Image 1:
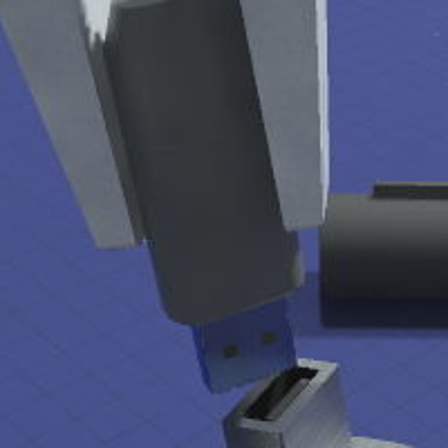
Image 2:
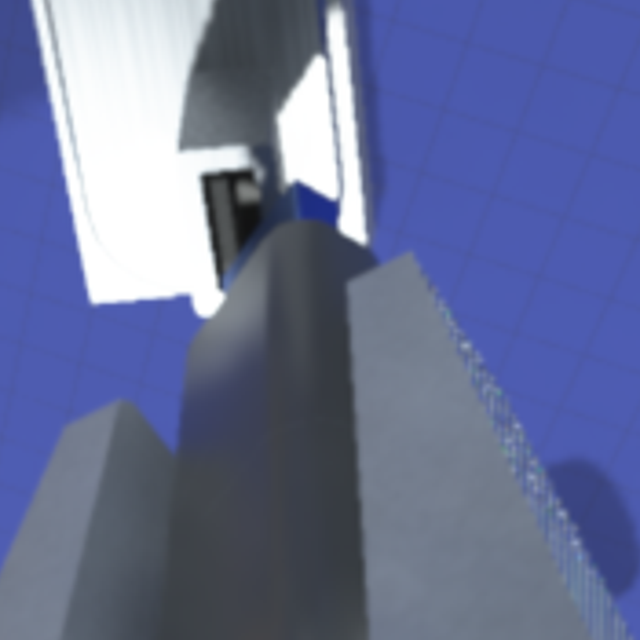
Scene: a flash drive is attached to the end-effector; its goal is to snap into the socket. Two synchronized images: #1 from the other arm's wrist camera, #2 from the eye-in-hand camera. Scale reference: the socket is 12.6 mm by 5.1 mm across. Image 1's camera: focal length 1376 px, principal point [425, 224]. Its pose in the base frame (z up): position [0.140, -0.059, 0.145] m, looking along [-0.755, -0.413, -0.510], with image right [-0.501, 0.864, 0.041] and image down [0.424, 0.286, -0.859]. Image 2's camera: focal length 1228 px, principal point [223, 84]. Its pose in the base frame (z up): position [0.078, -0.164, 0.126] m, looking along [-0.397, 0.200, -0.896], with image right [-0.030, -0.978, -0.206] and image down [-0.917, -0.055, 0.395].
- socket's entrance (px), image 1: [281, 392]
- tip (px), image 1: [251, 374]
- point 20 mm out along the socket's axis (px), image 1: [254, 259]
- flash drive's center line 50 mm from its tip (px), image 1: [176, 10]
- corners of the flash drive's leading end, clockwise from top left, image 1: [202, 382], [286, 352], [299, 366], [213, 397]
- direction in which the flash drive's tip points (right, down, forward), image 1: [0.12, 0.89, 0.44]
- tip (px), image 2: [280, 238]
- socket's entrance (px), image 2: [235, 231]
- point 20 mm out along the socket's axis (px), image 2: [228, 365]
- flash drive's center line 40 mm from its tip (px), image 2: [287, 592]
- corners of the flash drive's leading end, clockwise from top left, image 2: [295, 174], [339, 199], [265, 300], [222, 277]
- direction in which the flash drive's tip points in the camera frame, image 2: [0.03, -0.39, 0.92]
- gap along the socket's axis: 2.4 mm
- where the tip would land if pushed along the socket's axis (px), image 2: [279, 225]
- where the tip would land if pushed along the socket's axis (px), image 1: [254, 389]

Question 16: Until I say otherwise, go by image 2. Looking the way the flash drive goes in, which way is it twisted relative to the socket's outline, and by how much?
Clockwise, 39°

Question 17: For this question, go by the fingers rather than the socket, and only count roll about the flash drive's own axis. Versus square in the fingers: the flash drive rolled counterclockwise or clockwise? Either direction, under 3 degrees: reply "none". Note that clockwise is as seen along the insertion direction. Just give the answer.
counterclockwise

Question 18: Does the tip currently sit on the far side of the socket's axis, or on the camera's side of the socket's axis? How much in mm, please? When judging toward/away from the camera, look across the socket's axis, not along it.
camera's side, 0.7 mm

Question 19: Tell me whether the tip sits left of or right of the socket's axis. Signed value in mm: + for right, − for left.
4.0

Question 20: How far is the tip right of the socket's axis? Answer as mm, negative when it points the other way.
4.0

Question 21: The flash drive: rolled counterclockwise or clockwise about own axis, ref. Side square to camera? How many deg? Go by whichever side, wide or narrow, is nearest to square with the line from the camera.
clockwise, 33 degrees

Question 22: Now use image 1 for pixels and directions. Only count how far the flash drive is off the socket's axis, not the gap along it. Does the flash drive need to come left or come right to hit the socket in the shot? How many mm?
Right, 3.3 mm

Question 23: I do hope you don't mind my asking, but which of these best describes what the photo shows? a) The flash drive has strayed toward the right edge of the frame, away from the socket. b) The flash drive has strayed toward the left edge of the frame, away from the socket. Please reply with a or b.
b
